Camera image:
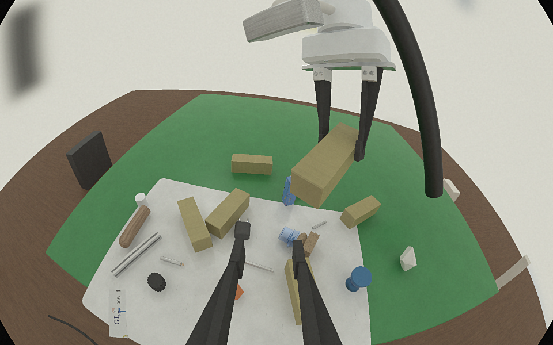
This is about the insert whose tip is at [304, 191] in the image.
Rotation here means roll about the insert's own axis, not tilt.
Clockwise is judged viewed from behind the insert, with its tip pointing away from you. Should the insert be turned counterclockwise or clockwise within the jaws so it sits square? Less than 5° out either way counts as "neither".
Clockwise
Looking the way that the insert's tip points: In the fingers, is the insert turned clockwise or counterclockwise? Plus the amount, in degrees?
18° counterclockwise
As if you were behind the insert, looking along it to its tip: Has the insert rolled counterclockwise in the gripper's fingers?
Yes
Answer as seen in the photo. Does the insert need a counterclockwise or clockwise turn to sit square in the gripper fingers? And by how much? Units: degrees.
18° counterclockwise
